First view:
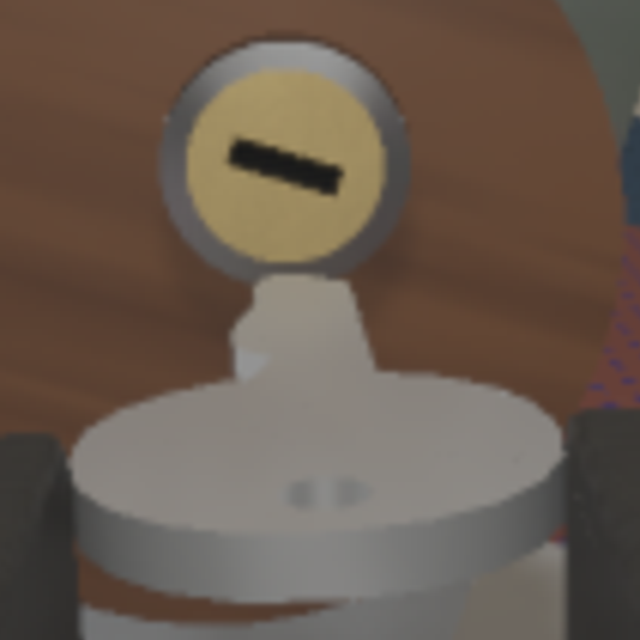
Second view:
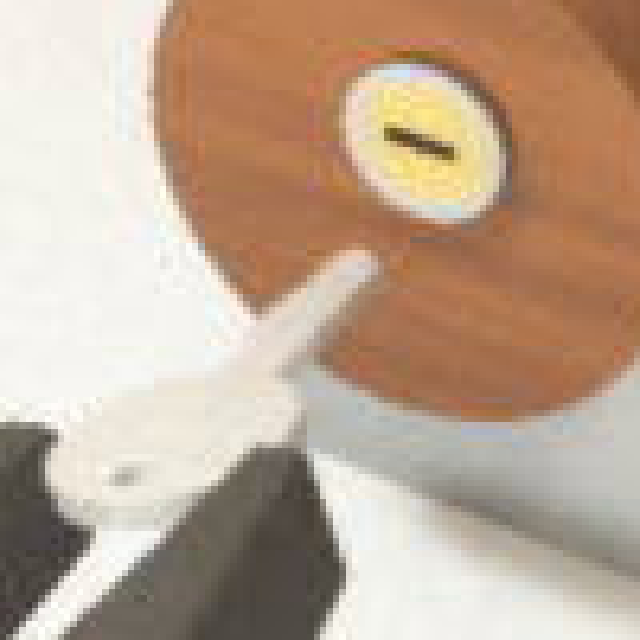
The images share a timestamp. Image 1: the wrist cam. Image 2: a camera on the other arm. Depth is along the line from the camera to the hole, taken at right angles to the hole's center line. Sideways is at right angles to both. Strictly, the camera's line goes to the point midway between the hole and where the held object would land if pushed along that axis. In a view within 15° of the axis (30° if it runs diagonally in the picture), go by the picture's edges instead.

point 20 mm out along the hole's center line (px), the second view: (319, 250)
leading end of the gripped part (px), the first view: (284, 290)
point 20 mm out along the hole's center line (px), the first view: (281, 248)
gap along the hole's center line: 14.8 mm
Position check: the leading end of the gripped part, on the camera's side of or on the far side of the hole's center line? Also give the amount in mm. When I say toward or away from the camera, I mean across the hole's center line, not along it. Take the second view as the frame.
far side, 2.7 mm
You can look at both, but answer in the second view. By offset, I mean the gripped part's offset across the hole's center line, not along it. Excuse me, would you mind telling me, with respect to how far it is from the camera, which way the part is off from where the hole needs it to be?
Too far from the camera
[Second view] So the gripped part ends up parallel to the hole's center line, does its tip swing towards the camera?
yes
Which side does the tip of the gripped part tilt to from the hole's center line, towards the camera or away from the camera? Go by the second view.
away
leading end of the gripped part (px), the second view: (358, 259)
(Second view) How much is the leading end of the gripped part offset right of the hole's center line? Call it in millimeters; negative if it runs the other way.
3.2
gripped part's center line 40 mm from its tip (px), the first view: (324, 514)
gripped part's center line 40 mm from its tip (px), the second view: (146, 479)
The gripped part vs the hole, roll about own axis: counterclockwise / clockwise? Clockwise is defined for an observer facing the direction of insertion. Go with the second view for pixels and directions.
counterclockwise
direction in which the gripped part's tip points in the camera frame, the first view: [-0.06, -0.16, 0.98]
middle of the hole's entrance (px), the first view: (285, 166)
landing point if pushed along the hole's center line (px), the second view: (431, 180)
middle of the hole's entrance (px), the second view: (421, 143)
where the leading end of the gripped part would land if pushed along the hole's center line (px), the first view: (286, 225)
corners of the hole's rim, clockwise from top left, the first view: (234, 135), (345, 168), (335, 197), (225, 164)
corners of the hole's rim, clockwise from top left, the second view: (386, 122), (459, 146), (457, 165), (385, 140)
